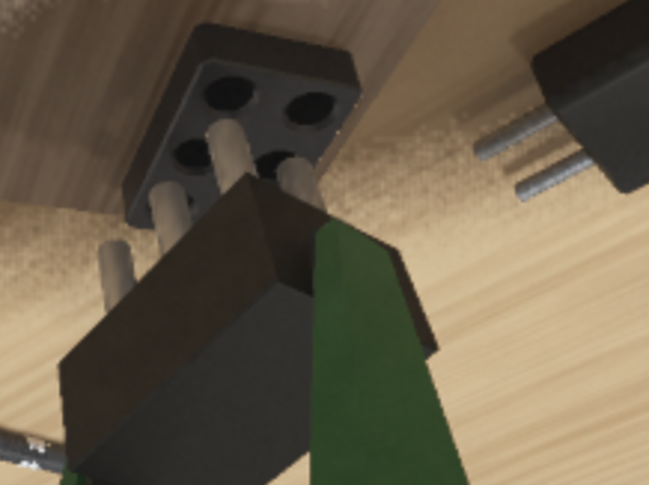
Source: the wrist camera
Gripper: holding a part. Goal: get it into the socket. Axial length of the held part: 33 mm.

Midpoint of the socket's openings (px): (238, 163)
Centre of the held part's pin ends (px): (202, 211)
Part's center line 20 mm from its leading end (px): (230, 324)
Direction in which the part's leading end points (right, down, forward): [-0.19, -0.72, 0.66]
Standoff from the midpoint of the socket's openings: 10.3 mm
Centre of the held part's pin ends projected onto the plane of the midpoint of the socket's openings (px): (193, 153)
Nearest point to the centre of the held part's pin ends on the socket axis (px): (248, 220)
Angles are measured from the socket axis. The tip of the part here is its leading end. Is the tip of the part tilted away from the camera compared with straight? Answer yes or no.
yes
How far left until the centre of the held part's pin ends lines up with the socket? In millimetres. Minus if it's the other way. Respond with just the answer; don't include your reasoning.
-6.0
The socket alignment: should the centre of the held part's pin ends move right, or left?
Right
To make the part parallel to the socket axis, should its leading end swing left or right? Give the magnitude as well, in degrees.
Right, 4 degrees
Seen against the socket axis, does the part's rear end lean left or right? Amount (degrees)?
Right, 4 degrees
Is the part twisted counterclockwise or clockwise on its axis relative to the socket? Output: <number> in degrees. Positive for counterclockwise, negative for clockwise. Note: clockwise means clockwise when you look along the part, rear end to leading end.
-20
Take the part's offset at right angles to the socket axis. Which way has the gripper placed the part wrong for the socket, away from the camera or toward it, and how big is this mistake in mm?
Toward the camera, 3.7 mm.
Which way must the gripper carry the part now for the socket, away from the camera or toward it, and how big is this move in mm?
Away from the camera, 3.7 mm.
